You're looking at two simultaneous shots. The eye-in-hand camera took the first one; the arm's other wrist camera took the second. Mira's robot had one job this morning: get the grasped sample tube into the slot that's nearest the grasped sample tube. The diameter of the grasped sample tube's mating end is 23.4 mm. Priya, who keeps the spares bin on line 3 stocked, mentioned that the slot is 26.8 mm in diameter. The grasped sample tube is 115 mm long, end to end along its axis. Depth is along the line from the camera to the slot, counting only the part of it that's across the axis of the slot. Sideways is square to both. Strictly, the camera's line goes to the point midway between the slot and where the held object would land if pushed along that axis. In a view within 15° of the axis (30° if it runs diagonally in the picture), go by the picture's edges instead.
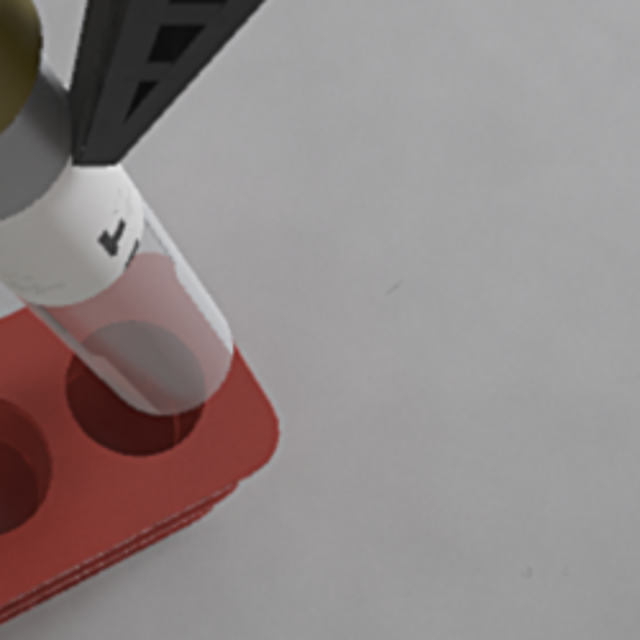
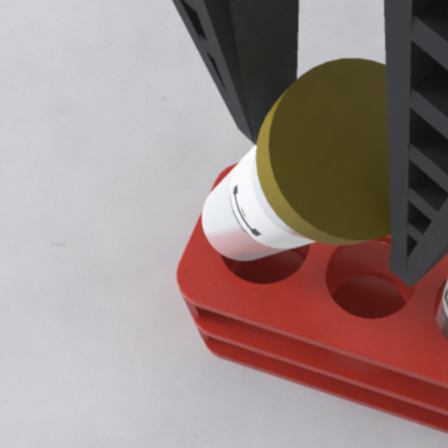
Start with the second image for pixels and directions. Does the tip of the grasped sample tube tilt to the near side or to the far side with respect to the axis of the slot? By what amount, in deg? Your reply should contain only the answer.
23° to the far side
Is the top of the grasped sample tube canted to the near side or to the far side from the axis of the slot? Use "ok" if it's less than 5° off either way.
near side
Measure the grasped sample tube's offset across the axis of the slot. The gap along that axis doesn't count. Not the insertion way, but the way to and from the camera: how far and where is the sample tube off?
2.2 mm too far from the camera
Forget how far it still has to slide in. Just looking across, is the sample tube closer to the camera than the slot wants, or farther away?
farther away
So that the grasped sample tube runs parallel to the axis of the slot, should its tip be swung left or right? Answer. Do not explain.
right
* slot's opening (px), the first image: (135, 387)
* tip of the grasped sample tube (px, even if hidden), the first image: (169, 353)
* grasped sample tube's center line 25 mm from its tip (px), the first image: (128, 306)
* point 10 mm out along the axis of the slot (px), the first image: (143, 372)
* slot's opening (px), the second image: (264, 242)
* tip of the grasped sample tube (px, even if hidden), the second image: (243, 219)
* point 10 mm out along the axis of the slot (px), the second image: (262, 227)
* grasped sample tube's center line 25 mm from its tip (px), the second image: (258, 210)
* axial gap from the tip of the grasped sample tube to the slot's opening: 12.6 mm
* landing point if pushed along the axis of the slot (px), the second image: (247, 238)
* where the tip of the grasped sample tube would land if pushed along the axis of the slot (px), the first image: (157, 372)
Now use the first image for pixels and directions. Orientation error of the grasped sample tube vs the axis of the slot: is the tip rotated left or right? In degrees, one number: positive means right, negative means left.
23
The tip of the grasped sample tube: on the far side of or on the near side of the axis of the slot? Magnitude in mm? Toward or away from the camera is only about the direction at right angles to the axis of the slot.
4.8 mm to the far side
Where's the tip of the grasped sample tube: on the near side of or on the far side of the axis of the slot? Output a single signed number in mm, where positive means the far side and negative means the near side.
4.8
